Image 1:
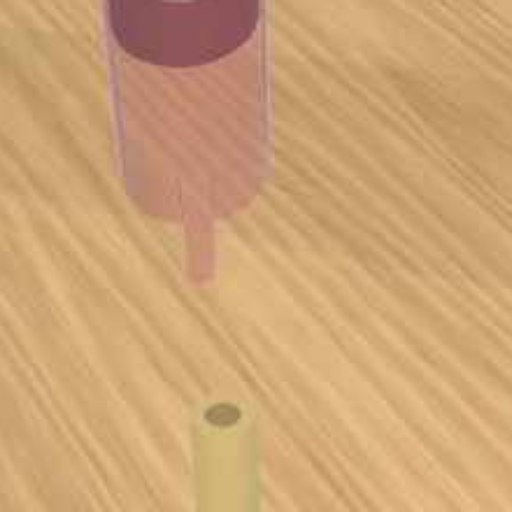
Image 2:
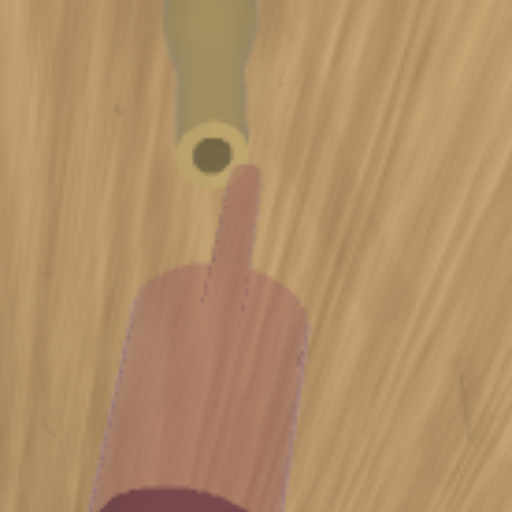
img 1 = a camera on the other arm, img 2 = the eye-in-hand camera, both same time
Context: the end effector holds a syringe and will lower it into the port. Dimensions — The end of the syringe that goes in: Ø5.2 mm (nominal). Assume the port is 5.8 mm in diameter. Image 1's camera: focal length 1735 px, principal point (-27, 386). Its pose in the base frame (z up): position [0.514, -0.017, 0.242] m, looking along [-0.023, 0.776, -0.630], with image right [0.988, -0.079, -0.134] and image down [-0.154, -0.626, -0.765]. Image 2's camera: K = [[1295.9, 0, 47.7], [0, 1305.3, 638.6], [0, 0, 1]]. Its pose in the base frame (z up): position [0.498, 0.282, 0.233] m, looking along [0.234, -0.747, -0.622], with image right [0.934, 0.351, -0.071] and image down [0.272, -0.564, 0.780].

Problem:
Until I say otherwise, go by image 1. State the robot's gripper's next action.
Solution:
Swing the syringe's tail end 15° further from the camera, pivoting on its tip. Shift the syringe 2 mm to the right and 10 mm nearer to the camera. Then slide it straight in.
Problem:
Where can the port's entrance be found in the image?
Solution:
(223, 414)
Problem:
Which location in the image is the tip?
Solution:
(202, 272)
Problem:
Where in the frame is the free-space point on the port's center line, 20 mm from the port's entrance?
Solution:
(217, 314)
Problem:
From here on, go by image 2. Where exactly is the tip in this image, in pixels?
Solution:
(246, 176)
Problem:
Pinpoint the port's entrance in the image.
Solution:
(212, 155)
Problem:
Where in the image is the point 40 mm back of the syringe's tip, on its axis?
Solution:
(199, 434)
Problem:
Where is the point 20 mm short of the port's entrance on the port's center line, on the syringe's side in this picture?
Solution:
(213, 238)
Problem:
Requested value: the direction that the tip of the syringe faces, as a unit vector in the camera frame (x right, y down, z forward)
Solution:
[0.20, -0.89, 0.42]
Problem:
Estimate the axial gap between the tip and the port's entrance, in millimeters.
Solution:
21 mm
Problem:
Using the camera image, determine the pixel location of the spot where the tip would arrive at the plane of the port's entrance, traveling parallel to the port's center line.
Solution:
(242, 92)
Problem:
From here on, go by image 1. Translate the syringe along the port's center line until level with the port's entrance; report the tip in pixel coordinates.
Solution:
(208, 374)
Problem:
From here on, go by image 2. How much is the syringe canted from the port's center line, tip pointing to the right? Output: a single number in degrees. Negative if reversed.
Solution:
9
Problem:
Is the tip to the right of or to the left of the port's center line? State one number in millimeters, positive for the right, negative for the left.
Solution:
4
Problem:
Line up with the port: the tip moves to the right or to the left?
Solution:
left
